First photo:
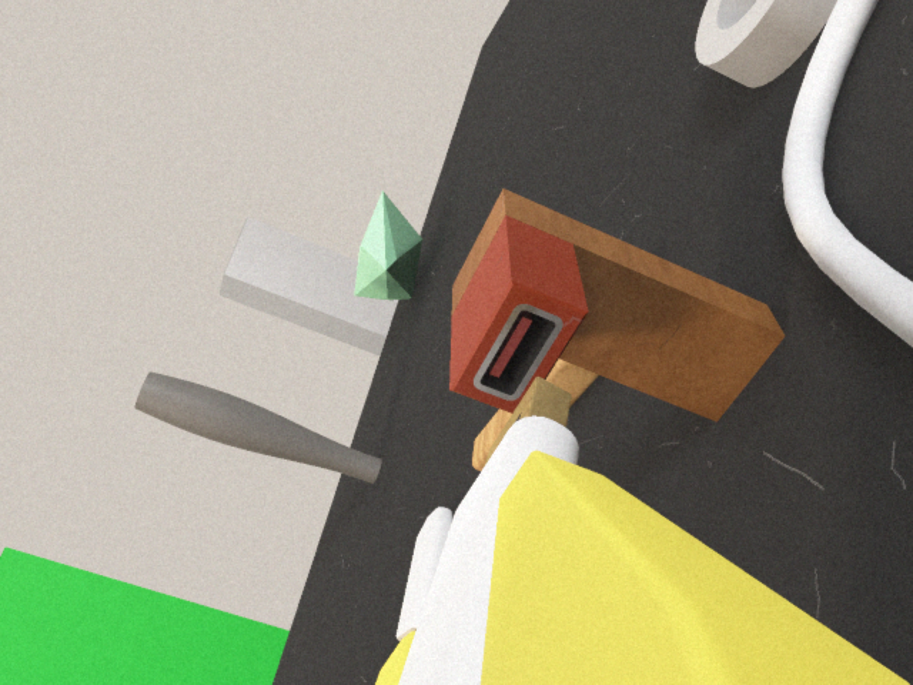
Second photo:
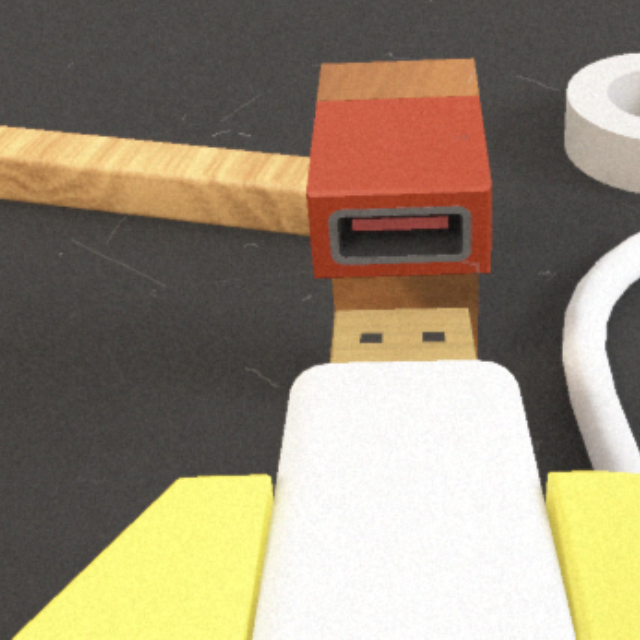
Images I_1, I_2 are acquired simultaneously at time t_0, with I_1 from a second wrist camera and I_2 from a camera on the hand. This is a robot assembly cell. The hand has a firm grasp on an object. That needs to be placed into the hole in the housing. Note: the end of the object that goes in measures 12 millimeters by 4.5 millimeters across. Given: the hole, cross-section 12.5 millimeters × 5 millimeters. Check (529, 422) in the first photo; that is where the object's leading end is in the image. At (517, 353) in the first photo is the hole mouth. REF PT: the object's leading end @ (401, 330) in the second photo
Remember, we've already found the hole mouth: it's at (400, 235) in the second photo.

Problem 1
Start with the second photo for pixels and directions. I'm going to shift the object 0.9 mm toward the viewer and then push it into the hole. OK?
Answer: Not yet. Tilt the object's tail end 12.5 degrees away from the viewer, pivoting on its tip. Then make that move, and guide it straight in.

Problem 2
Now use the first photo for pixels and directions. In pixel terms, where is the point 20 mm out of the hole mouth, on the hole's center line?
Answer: (525, 456)

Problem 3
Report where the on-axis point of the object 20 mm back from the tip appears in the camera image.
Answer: (502, 533)

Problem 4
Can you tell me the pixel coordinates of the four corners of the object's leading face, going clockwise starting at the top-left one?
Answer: (537, 374), (572, 393), (522, 468), (488, 450)

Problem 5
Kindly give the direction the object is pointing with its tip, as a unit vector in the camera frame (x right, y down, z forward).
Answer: [0.20, -0.45, 0.87]

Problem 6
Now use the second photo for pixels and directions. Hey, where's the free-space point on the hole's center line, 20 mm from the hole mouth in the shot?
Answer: (402, 369)

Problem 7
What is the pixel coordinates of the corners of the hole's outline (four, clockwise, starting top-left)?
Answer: (336, 217), (462, 213), (463, 254), (340, 258)

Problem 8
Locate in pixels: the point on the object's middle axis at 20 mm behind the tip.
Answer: (406, 455)

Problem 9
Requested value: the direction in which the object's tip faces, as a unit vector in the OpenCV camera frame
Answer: [0.00, -0.35, 0.94]

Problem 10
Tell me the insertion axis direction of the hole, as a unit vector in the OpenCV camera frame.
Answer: [0.01, -0.55, 0.84]

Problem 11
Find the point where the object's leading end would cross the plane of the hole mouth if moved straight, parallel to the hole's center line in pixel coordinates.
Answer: (400, 242)

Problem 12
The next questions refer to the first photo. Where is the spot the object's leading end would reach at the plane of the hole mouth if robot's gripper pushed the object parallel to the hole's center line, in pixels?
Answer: (523, 356)
